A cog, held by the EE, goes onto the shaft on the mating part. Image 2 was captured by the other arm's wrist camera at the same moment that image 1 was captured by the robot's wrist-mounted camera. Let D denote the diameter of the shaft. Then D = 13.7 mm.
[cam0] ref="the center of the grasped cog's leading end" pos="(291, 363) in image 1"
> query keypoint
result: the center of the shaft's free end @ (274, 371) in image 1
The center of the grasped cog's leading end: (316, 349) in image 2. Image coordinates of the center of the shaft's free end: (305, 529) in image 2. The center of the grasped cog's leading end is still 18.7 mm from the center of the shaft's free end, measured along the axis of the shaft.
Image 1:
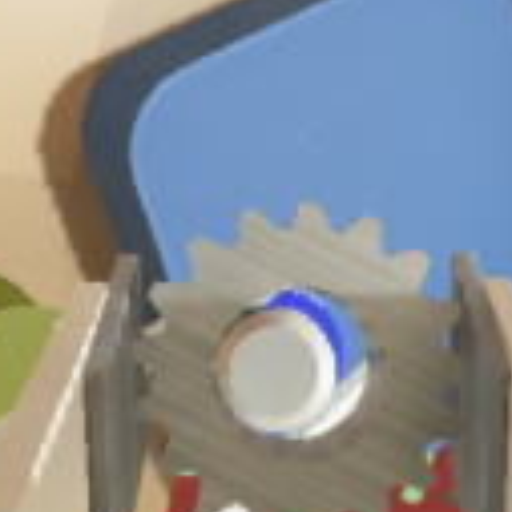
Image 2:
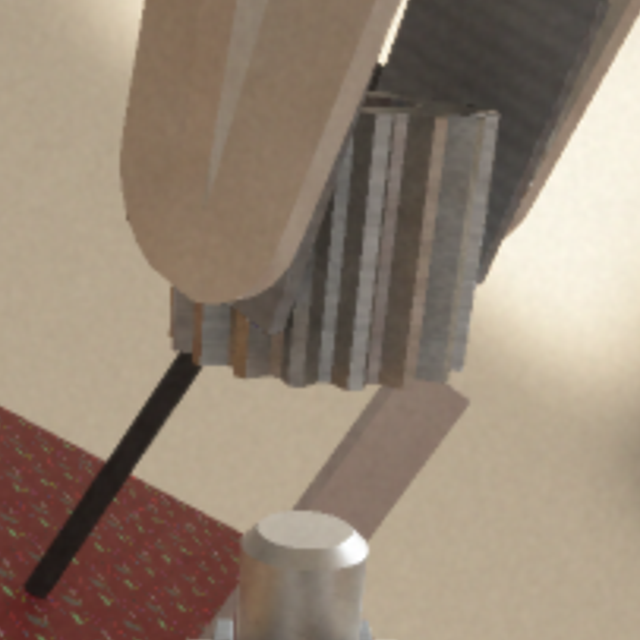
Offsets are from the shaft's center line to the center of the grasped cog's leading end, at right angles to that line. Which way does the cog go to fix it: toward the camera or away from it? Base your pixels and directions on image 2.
Toward the camera, 2.6 mm.
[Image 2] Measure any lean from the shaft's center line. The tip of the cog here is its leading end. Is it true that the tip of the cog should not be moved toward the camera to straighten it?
Yes
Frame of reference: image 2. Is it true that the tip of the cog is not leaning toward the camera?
No
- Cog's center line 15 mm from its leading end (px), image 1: (297, 370)
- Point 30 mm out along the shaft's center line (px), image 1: (270, 387)
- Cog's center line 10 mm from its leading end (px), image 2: (325, 247)
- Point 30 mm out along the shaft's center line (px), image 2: (324, 238)
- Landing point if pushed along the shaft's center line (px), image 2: (305, 519)
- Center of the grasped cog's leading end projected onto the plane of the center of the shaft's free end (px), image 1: (292, 356)
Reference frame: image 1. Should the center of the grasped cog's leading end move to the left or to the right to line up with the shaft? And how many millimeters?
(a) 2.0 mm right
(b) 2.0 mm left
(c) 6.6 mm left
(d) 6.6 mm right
b
